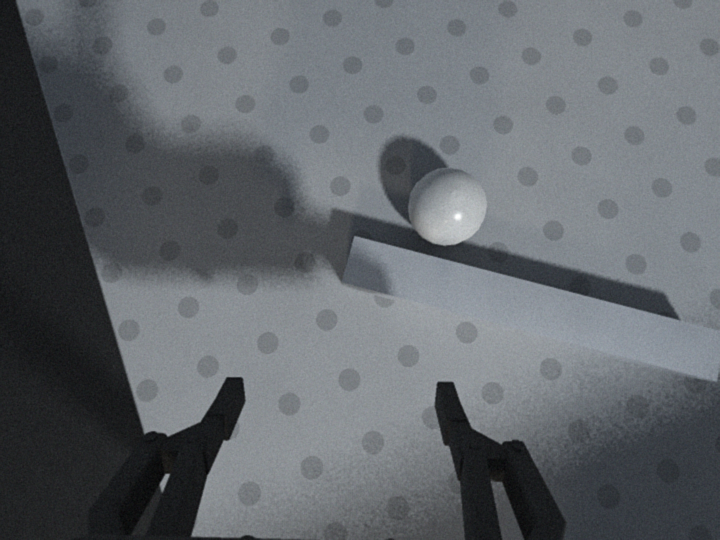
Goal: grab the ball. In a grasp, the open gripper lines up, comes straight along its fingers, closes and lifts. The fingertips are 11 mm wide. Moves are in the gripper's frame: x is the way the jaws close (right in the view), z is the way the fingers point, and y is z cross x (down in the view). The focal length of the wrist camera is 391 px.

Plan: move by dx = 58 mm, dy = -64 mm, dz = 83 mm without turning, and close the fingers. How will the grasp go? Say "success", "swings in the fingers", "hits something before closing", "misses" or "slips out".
success

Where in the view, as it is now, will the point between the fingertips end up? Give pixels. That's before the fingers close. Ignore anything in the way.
[447, 210]

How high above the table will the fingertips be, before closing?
26 mm
